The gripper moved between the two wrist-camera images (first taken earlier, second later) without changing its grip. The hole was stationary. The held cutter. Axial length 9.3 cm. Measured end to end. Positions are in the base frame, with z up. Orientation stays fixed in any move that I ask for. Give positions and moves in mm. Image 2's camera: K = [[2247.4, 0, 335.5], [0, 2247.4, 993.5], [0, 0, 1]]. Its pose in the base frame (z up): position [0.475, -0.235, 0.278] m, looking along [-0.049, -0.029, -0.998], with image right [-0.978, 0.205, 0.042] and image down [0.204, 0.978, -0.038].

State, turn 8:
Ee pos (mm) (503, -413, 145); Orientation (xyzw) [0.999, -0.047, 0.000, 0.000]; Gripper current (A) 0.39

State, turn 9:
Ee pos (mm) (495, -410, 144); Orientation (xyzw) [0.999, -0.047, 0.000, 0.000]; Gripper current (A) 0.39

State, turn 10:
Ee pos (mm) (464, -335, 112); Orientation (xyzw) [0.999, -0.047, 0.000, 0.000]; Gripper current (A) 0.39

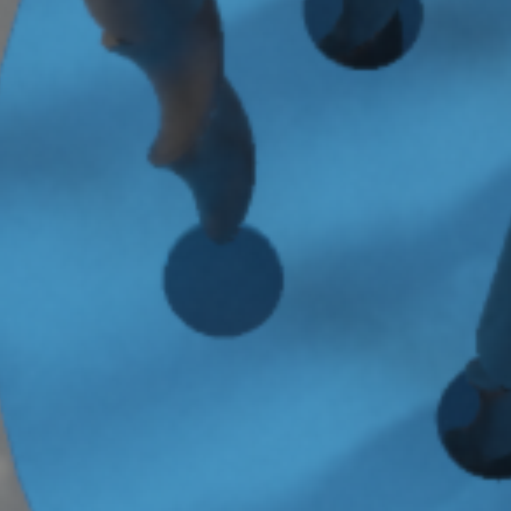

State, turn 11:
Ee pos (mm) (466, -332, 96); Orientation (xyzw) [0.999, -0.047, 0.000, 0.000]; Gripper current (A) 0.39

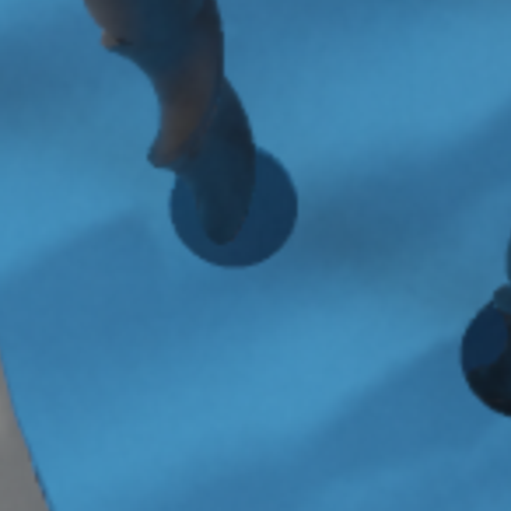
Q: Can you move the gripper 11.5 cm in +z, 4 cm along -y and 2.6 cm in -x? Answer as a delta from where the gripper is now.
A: (-26, -40, 115)
